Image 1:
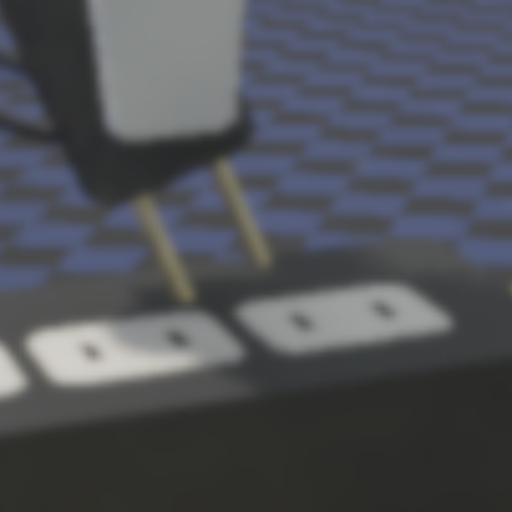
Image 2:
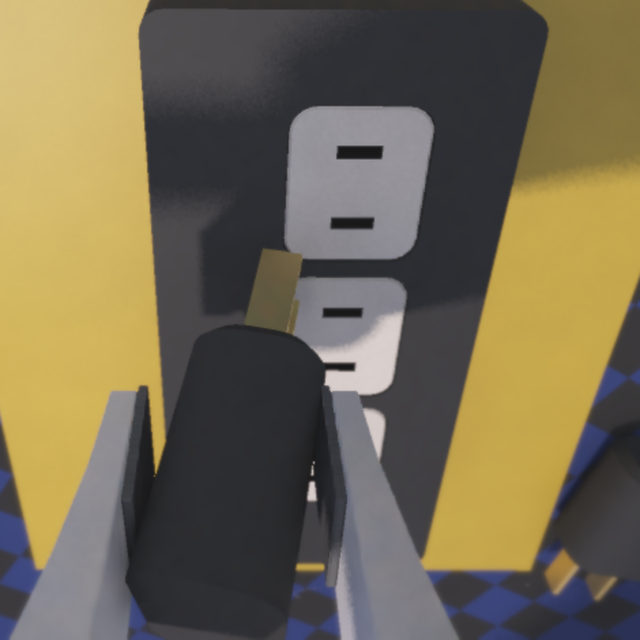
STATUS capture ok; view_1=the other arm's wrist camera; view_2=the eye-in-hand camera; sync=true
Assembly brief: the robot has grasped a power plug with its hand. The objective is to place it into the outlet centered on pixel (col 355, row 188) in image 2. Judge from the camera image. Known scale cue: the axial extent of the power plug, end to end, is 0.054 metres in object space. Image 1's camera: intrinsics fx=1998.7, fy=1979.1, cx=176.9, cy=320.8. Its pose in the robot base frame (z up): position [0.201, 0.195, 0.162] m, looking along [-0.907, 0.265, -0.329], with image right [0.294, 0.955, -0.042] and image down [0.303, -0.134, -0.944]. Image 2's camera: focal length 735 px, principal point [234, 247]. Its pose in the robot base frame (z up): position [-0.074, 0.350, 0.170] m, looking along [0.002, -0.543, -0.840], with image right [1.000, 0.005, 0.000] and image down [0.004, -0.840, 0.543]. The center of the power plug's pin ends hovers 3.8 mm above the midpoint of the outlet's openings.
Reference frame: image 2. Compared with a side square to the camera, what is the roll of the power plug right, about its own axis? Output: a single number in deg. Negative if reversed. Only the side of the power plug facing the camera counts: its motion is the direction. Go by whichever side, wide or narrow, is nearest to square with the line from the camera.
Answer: -6.5

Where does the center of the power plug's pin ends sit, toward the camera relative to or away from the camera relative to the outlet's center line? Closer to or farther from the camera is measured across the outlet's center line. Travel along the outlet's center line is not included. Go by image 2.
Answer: away

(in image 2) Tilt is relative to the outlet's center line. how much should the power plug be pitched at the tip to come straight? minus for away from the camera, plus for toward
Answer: -15.7°

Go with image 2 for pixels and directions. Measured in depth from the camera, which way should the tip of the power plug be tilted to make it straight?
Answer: Away from the camera

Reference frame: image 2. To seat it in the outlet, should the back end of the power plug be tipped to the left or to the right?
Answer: right

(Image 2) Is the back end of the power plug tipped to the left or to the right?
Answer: left

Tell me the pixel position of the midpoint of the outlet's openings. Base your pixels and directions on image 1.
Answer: [342, 316]

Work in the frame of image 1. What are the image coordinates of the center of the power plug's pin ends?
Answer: [222, 281]

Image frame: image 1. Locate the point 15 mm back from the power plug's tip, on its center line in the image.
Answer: [182, 189]

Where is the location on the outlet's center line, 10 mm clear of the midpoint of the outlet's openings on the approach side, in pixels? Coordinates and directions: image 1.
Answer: [341, 250]

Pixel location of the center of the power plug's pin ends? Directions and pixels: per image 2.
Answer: [282, 276]

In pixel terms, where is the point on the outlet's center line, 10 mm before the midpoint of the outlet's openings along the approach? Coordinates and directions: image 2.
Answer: [365, 221]

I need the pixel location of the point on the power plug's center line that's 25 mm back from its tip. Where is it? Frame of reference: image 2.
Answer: [252, 413]

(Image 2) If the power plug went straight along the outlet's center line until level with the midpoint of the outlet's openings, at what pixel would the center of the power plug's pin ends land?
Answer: [281, 263]

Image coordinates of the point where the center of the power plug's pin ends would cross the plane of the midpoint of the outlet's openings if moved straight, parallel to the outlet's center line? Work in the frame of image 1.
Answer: [223, 306]
